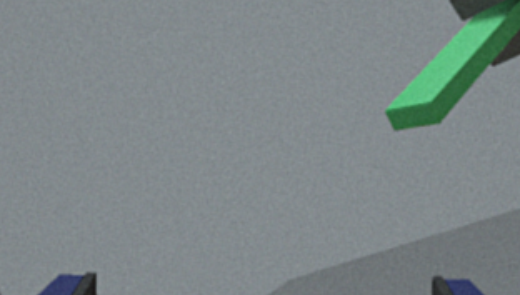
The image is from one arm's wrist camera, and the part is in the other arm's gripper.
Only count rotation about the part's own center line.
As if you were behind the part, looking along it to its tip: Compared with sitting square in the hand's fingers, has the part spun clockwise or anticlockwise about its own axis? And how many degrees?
anticlockwise, 11.4°
